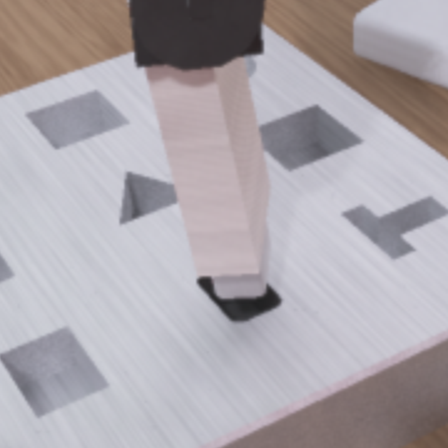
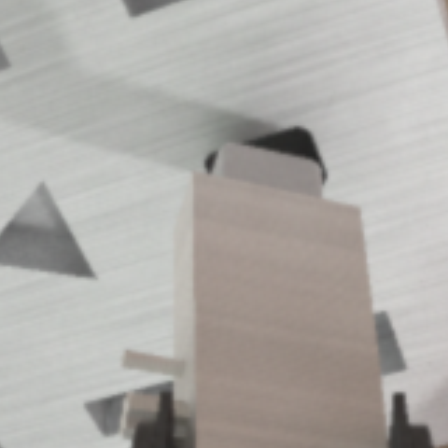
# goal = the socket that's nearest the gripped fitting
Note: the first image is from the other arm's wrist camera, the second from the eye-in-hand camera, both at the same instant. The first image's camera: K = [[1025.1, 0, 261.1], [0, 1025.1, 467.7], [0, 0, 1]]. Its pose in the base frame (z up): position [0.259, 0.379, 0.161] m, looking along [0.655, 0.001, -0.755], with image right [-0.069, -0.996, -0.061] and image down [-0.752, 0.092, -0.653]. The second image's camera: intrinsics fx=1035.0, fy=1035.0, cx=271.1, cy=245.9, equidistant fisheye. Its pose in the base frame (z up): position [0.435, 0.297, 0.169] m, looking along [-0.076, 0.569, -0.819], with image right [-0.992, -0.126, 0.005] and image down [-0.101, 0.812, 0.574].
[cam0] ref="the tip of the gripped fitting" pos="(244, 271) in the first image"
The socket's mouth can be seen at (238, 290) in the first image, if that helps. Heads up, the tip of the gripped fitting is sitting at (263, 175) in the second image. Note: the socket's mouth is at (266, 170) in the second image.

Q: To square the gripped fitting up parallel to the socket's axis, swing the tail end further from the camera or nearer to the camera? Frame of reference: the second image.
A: Nearer
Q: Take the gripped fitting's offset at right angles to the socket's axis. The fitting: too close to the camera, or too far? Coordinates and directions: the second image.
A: Too close
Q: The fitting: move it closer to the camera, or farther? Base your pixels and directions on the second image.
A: Farther
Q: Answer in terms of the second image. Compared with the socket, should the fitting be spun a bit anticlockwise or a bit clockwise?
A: anticlockwise
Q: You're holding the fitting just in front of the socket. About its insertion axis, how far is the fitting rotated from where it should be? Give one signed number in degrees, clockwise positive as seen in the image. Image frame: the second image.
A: +36°
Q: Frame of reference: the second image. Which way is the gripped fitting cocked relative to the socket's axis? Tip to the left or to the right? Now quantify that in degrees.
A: Left, 2°
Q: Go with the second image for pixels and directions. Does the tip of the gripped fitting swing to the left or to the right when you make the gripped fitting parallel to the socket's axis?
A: Right
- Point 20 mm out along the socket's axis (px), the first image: (230, 208)
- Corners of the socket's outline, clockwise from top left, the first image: (191, 278), (242, 257), (287, 303), (235, 326)
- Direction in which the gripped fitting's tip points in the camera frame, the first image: [0.16, 0.60, 0.78]
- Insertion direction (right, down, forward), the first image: [0.06, 0.65, 0.76]
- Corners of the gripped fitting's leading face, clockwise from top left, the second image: (224, 140), (319, 162), (300, 208), (207, 189)
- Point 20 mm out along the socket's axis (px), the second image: (266, 242)
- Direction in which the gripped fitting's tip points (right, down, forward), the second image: [-0.04, -0.66, 0.75]
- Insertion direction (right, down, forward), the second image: [0.00, -0.57, 0.82]
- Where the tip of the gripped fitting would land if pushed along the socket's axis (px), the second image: (263, 161)
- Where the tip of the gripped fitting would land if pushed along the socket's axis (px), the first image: (246, 288)
